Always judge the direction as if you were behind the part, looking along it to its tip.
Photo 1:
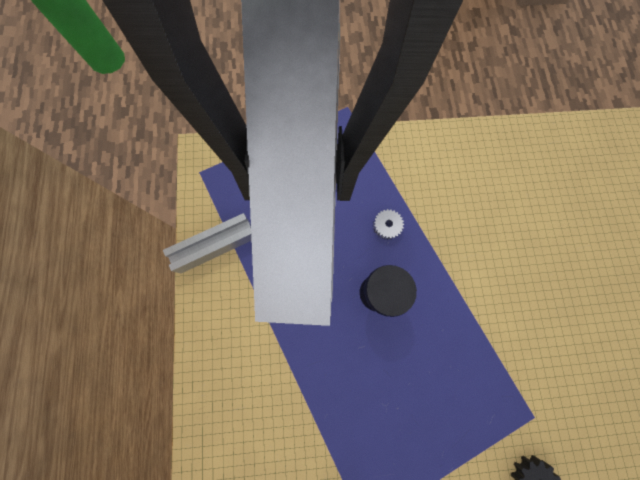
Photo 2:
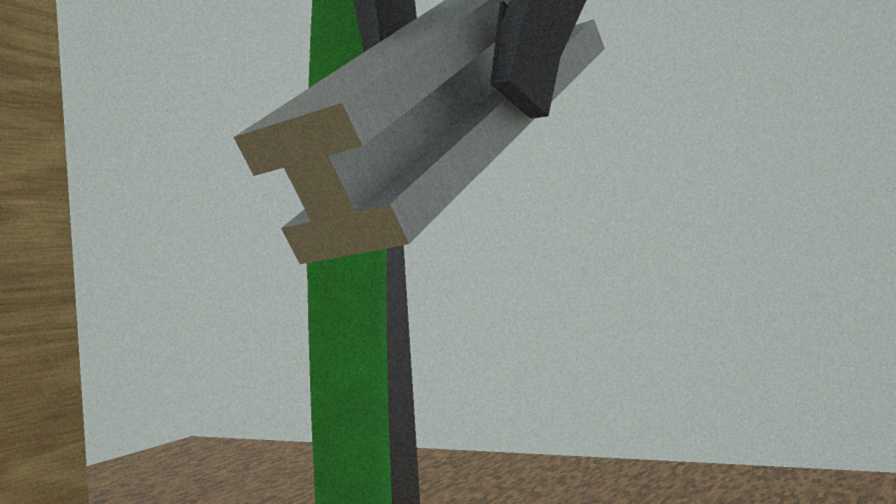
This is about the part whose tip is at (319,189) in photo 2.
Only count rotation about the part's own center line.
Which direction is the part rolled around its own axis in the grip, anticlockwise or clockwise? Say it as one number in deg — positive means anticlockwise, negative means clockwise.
-5.8
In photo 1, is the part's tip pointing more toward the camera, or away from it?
Away
